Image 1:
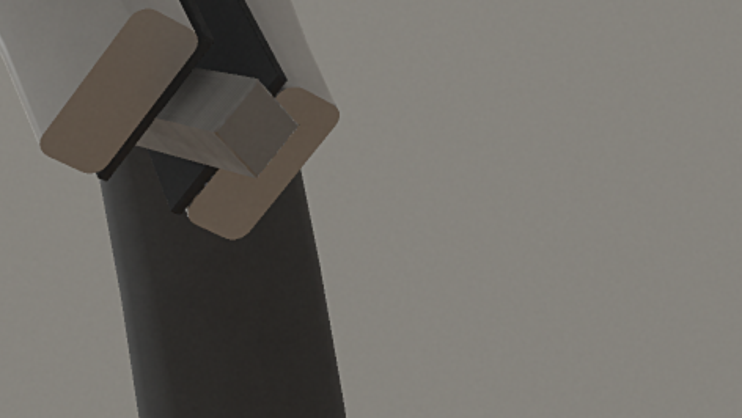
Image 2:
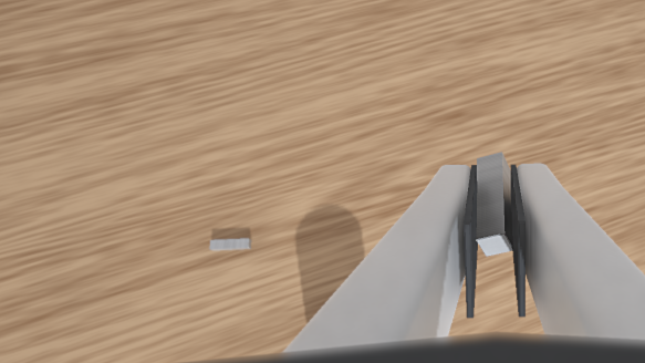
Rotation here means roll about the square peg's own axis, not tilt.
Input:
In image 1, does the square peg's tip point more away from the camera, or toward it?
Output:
Toward

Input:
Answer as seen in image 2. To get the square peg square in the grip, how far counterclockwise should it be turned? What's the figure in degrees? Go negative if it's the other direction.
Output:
-18.5

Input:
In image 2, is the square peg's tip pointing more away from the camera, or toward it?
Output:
Away
